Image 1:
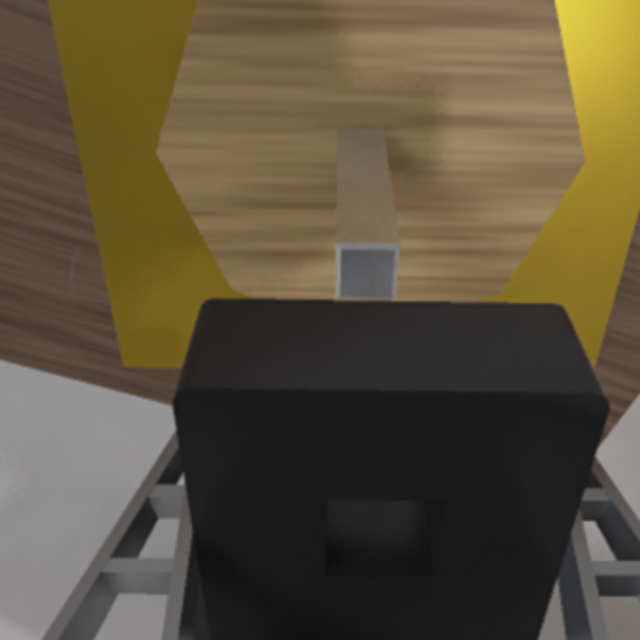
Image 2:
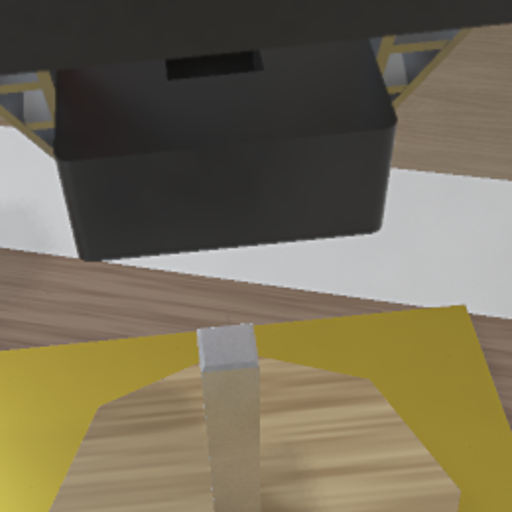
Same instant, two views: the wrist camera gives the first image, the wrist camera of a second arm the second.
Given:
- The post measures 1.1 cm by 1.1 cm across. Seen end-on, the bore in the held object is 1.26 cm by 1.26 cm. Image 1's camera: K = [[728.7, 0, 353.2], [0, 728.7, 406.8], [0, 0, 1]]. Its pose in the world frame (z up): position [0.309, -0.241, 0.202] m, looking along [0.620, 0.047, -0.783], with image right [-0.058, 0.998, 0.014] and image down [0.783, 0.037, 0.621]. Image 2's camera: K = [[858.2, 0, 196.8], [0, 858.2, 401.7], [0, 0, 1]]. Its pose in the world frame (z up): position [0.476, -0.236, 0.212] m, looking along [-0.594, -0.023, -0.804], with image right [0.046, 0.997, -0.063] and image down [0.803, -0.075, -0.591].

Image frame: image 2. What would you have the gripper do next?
It's lined up and straight, so slide it straight on.
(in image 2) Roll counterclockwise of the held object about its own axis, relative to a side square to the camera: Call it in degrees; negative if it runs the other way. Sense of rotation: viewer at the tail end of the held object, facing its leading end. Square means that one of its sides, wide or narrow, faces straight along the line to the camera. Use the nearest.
+3
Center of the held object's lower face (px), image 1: (376, 440)
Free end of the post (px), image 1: (367, 273)
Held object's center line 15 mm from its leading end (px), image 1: (381, 528)
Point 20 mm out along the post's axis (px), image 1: (370, 335)
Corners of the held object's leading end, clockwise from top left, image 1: (197, 296), (570, 302), (511, 549), (227, 547)
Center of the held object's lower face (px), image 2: (217, 153)
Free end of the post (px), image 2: (227, 344)
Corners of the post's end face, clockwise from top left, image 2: (200, 328), (249, 323), (254, 361), (204, 366)
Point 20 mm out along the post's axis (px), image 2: (223, 269)
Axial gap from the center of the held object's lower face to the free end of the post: 44.5 mm
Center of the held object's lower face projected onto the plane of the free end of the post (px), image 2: (227, 345)
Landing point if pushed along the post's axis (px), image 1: (366, 275)
